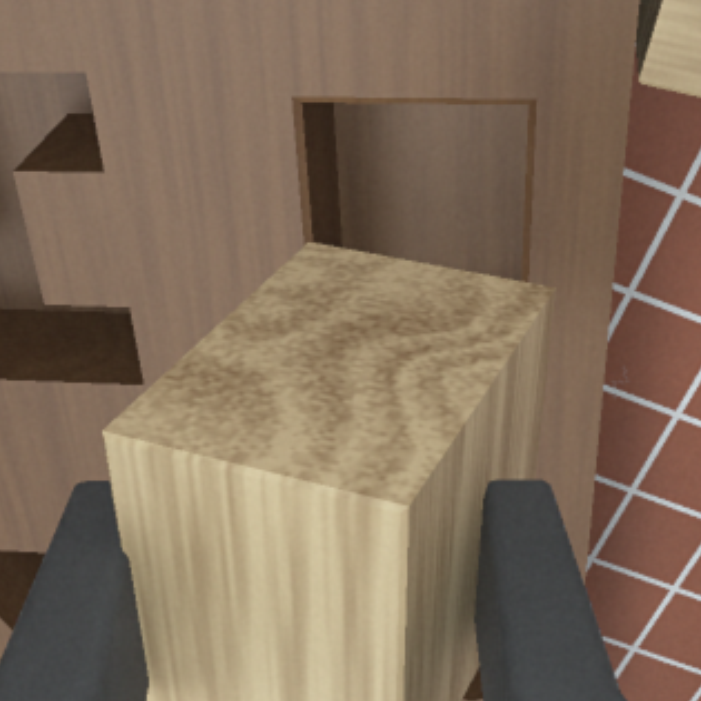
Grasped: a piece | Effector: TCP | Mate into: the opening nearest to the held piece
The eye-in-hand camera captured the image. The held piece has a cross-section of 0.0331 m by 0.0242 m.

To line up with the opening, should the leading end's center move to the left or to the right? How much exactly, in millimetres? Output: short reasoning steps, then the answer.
Leading end at (424, 417), opening at (415, 250)
Gap along the axis ≈ 44.6 mm
Pushed straight in, it lands at (462, 232)
Its miss has a component of 41.0 px to the right
Scale that way ≈ 7.74 px/mm
Offset = 41.0 / 7.74 = 5.3 mm
Final answer: Left, 5.3 mm
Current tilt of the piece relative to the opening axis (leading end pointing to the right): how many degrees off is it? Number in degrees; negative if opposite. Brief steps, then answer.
Leading end at (424, 417)
30 mm back along its center line: (297, 592)
If it were straight, that would be at (385, 611)
The difference has a component of 90.5 px to the left
At about 12.09 px/mm, that's 90.5 / 12.09 = 7.5 mm
Its rear end leans asin(7.5 / 30) = 14° that way, so its leading end points to the right
Final answer: 14
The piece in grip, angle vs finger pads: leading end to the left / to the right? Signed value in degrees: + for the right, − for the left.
23
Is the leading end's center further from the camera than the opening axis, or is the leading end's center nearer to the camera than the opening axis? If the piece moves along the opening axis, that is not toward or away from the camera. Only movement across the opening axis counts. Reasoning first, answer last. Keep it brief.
Leading end at (424, 417), opening at (415, 250)
Gap along the axis ≈ 44.6 mm
Pushed straight in, it lands at (462, 232)
Its miss has a component of 28.3 px nearer to the camera
Scale that way ≈ 7.34 px/mm
Offset = 28.3 / 7.34 = 3.9 mm
Final answer: Nearer
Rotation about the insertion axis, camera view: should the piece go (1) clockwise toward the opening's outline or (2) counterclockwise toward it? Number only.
2
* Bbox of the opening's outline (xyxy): [300, 105, 528, 377]
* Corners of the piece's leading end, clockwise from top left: (315, 245), (552, 289), (522, 569), (323, 519)
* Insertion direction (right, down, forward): [0.13, -0.65, 0.75]
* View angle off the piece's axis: 37°
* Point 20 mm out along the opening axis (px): (396, 322)
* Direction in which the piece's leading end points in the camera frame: [0.37, -0.60, 0.71]
